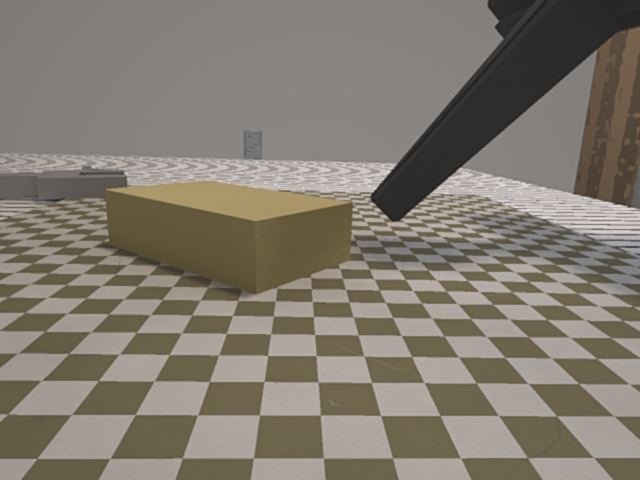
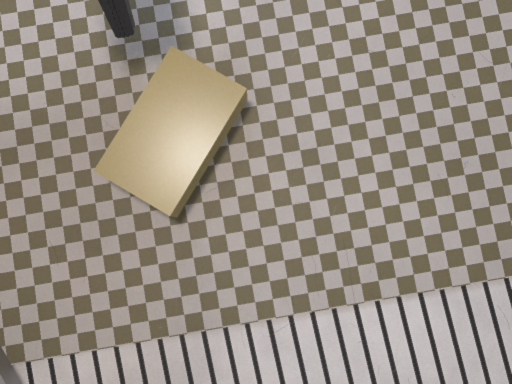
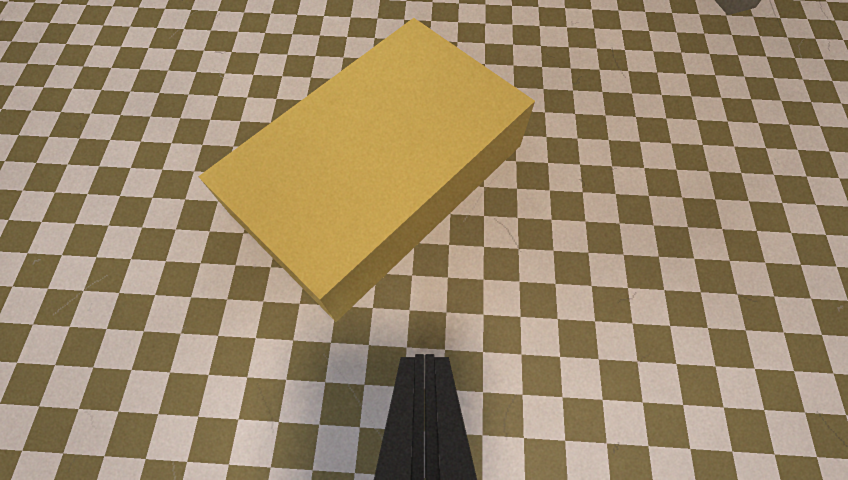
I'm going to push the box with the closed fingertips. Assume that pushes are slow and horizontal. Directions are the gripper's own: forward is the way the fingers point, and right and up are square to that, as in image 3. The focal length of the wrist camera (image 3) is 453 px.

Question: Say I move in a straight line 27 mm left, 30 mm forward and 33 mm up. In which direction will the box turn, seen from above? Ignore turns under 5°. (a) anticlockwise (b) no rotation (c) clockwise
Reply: c
